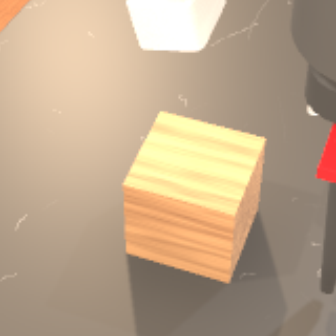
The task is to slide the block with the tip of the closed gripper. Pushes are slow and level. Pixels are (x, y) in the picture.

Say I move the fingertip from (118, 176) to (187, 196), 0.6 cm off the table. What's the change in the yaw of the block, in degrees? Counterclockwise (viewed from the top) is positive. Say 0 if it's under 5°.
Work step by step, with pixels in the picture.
In the picture, it goes mostly right.
The center of mass is at (194, 196). Projected to the push's height, it's at (193, 222).
The push's line passes above the center of mass.
Pushing right, above the center of mass, turns it clockwise.
Answer: -14
